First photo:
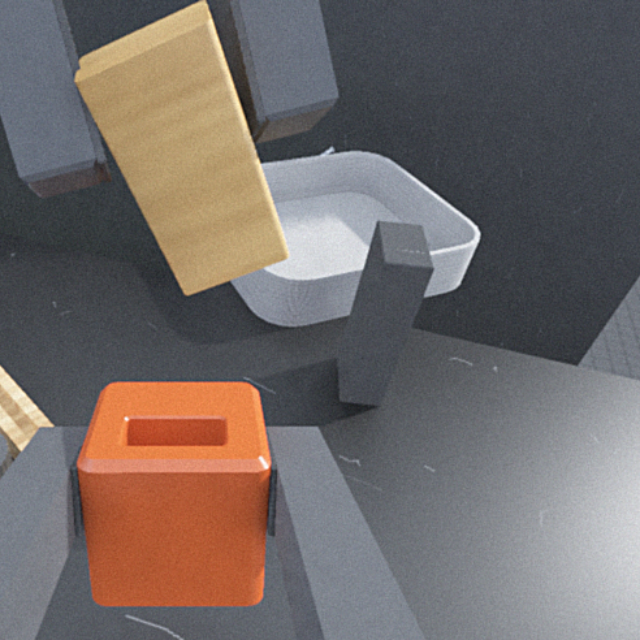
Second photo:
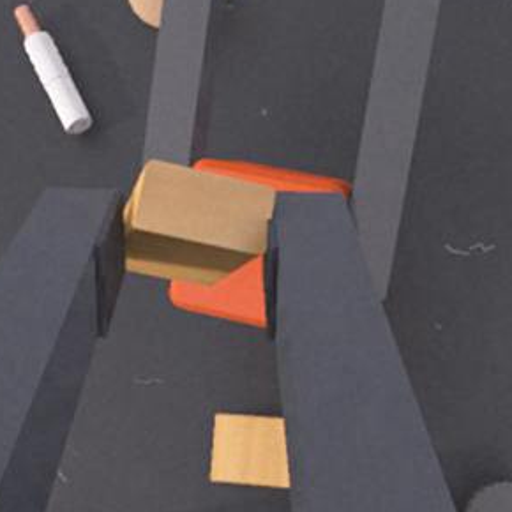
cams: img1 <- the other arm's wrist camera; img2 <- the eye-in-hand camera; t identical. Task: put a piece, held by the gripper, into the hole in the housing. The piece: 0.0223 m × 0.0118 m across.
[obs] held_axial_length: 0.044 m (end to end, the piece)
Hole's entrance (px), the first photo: [174, 430]
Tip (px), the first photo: [233, 260]
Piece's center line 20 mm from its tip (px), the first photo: [197, 174]
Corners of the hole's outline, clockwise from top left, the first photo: [126, 416], [224, 416], [226, 444], [119, 445]
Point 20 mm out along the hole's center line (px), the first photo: [172, 347]
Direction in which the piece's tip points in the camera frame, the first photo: [0.36, 0.63, 0.69]
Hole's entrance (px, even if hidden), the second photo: [259, 223]
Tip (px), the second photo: [167, 250]
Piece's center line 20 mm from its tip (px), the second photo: [182, 233]
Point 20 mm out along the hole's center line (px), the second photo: [244, 229]
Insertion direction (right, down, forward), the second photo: [0.21, 0.03, 0.98]
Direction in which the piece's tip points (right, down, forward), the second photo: [-0.22, 0.29, 0.93]
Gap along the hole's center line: 36.6 mm
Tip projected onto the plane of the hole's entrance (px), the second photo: [208, 236]
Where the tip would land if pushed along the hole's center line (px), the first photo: [230, 417]

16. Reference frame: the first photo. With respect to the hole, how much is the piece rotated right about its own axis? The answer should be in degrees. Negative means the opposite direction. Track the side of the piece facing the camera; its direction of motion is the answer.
0

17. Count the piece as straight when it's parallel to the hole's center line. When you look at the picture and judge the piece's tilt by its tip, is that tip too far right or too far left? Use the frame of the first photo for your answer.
The tip is too far right.

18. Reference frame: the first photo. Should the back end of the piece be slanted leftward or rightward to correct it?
It should be slanted rightward.

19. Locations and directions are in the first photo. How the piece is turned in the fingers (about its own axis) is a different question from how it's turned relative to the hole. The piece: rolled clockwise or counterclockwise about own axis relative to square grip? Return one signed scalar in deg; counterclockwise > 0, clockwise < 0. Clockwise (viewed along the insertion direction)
-9

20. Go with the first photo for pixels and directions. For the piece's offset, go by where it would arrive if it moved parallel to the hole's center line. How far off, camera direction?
5.9 mm too far from the camera.

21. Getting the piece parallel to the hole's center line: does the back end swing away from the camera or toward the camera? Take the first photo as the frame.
Away

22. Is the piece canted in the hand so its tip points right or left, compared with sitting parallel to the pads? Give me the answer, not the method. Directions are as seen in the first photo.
Right
